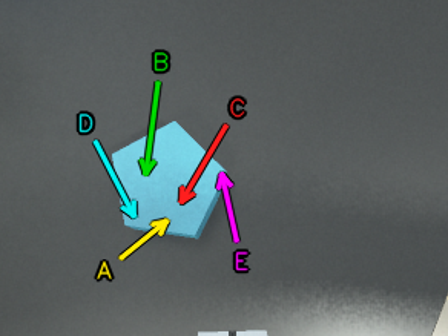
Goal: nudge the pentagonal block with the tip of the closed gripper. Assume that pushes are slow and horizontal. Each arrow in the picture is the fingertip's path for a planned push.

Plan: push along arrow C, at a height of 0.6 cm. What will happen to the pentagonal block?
It slides, and turns clockwise by about 35° (seen from above).
